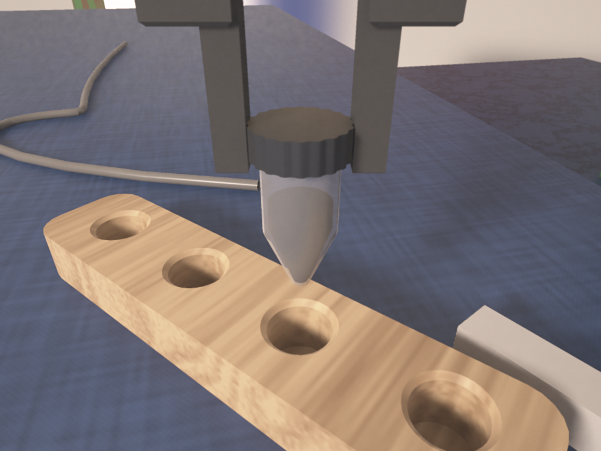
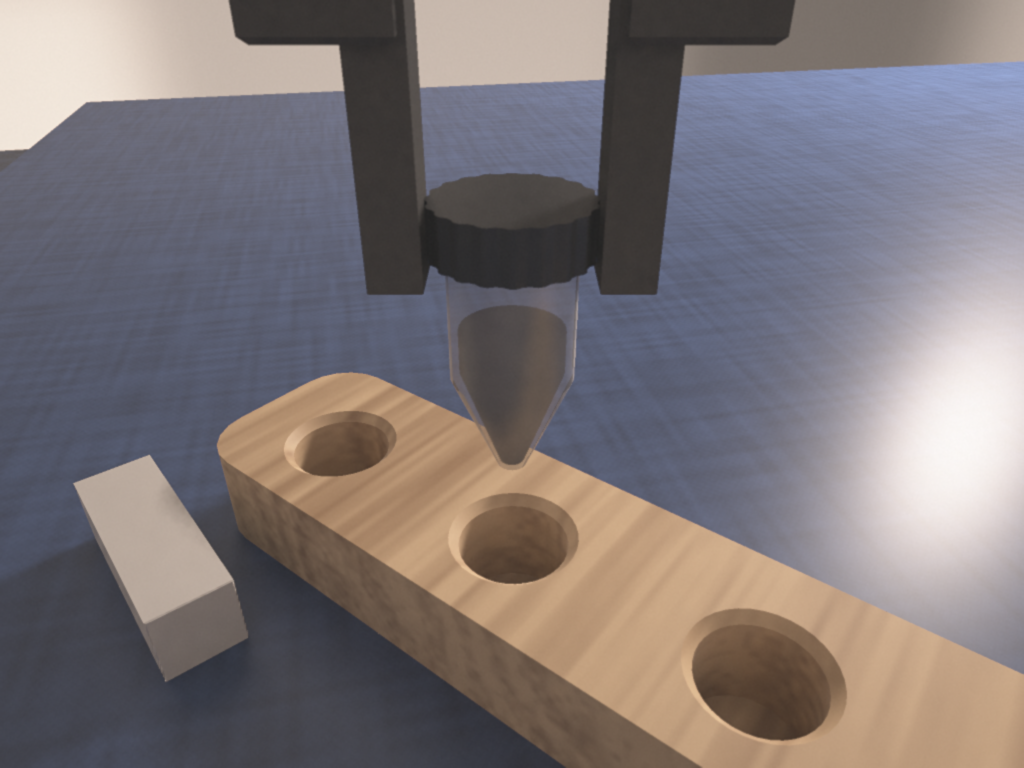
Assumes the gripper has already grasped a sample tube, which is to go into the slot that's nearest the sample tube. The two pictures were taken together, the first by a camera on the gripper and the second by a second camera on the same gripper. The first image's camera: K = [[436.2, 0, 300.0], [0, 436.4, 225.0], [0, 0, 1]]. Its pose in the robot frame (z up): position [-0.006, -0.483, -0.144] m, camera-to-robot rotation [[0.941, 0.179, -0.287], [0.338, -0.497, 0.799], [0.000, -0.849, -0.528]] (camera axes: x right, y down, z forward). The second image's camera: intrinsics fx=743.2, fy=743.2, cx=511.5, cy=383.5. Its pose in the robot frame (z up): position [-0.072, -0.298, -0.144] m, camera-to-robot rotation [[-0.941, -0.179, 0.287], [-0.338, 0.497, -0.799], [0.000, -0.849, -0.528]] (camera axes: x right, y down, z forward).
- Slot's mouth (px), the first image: (299, 324)
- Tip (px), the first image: (300, 280)
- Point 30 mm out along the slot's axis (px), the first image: (299, 242)
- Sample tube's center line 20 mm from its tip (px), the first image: (300, 219)
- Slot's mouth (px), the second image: (513, 535)
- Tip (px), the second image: (512, 461)
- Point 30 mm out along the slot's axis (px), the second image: (513, 397)
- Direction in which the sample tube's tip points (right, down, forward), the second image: [0.00, 0.85, 0.53]
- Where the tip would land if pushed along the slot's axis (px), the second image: (512, 535)
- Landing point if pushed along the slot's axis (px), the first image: (300, 324)
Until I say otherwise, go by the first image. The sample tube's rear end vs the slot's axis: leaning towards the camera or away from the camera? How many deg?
0°
